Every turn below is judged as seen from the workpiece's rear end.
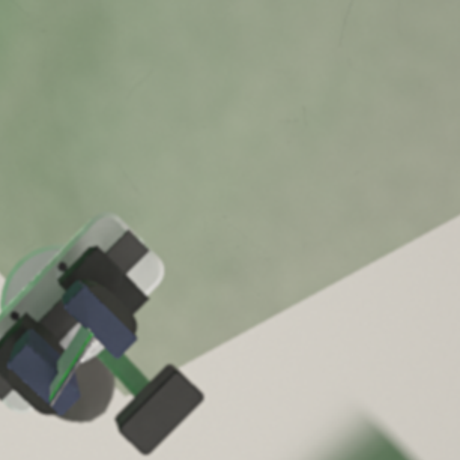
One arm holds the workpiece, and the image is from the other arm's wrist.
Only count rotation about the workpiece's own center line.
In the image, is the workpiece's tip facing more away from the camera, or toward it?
Toward

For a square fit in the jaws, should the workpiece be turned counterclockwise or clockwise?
Counterclockwise

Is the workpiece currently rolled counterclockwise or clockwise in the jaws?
Clockwise
